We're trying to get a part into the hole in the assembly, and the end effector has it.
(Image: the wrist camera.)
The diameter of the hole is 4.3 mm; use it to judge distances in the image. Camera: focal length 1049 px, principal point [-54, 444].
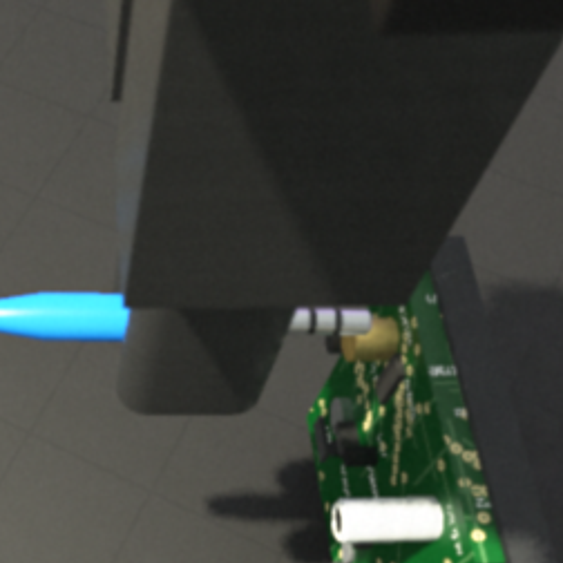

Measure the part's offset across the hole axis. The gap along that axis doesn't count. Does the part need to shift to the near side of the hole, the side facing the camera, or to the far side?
far
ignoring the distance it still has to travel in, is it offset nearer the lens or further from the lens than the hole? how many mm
nearer the lens, 22.2 mm
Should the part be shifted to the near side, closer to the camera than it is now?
No
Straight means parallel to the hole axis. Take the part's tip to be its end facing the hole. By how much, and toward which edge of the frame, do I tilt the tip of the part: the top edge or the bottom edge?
4° toward the top edge
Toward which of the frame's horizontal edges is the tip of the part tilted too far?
Toward the bottom edge
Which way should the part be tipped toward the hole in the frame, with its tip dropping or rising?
rising
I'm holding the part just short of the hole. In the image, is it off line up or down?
up
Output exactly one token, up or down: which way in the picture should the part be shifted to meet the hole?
down
